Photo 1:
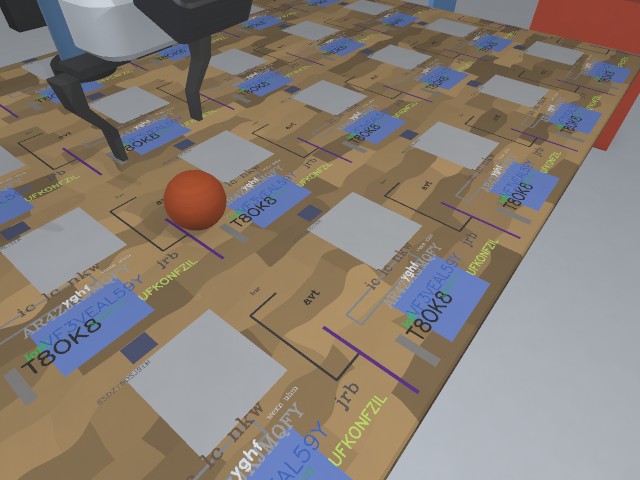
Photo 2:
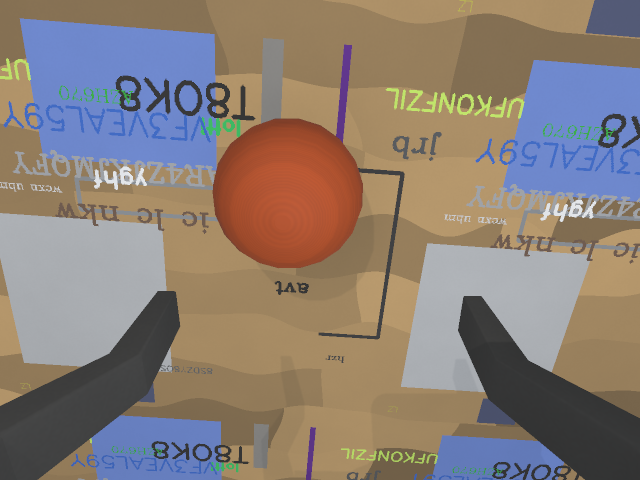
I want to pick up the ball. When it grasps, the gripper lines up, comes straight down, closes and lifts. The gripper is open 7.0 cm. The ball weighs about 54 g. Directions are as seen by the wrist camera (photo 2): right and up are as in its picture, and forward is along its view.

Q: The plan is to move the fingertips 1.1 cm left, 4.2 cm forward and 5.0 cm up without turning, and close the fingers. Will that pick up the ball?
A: No.
